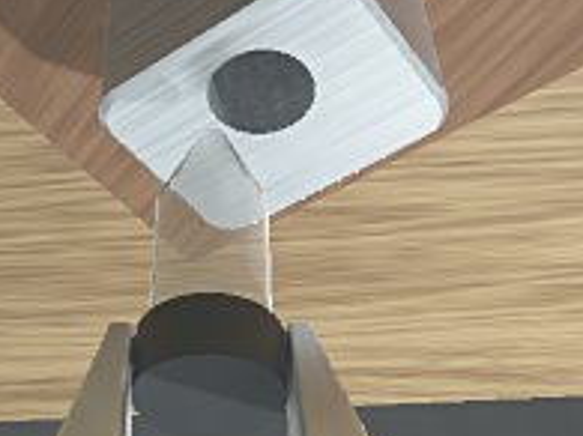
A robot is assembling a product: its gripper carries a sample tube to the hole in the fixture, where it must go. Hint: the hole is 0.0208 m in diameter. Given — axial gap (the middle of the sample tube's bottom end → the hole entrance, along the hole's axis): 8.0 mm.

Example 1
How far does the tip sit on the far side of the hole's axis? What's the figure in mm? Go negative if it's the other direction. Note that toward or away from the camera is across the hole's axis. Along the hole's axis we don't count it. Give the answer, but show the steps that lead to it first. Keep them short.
Tip at (212, 137), hole at (261, 93)
Gap along the axis ≈ 8.0 mm
Pushed straight in, it lands at (212, 109)
Its miss has a component of 13.7 px away from the camera
Scale that way ≈ 4.01 px/mm
Offset = 13.7 / 4.01 = 3.4 mm
=> 3.4

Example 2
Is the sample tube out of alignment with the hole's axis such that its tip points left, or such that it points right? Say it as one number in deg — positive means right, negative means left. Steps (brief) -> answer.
Tip at (212, 137)
50 mm back along its center line: (209, 357)
If it were straight, that would be at (217, 352)
The difference has a component of 8.4 px left
At about 6.4 px/mm, that's 8.4 / 6.4 = 1.3 mm
Its rear end leans asin(1.3 / 50) = 1° that way, so its tip points right
=> 1
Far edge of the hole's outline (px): (262, 134)
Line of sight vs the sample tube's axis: 43°
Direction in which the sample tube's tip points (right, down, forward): [0.02, -0.75, 0.66]
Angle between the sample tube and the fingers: 9°
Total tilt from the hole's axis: 2°
